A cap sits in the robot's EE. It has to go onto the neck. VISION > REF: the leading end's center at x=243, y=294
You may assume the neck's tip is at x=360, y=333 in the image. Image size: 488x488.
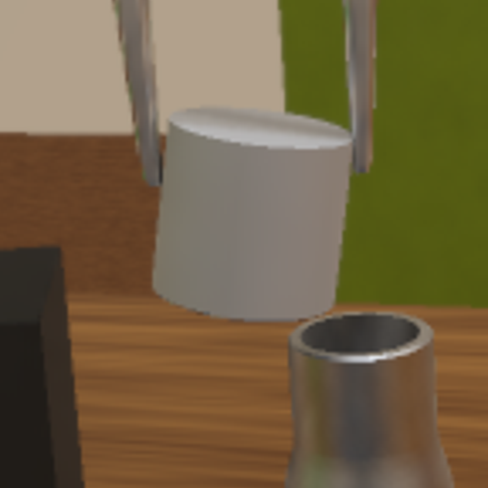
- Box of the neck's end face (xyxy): [287, 310, 432, 358]
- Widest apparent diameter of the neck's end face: 146 px
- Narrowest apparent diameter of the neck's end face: 48 px
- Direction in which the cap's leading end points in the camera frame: [-0.11, 0.97, 0.21]
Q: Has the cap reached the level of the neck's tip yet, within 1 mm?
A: No
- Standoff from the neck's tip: 6.1 mm
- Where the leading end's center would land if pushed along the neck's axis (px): x=246, y=342
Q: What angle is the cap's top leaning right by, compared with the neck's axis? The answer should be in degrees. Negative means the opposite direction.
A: +10.0
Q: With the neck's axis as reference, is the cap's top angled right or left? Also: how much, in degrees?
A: 10.0° right
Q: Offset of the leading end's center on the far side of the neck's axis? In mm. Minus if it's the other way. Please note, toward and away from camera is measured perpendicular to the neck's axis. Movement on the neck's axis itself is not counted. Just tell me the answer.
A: -0.8
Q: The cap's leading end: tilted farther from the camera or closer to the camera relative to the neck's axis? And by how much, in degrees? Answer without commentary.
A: 1.0° closer
